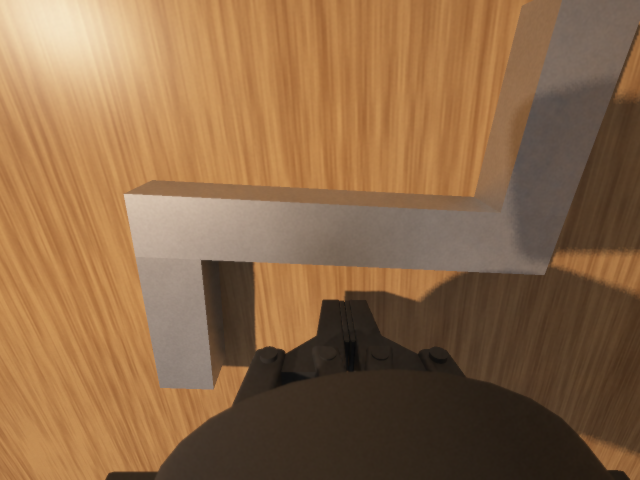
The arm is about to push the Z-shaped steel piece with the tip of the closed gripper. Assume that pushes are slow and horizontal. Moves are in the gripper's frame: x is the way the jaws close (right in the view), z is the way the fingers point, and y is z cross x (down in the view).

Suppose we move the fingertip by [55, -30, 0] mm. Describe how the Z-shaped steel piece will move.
It slides, and turns counterclockwise by about 10° (seen from above).

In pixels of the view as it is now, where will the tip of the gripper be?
[522, 236]

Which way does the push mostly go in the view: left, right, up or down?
right

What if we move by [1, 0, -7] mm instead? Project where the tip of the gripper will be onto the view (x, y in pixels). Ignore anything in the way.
[347, 327]

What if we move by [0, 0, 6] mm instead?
[342, 305]

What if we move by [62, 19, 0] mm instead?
[507, 357]

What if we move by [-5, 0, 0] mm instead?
[329, 315]
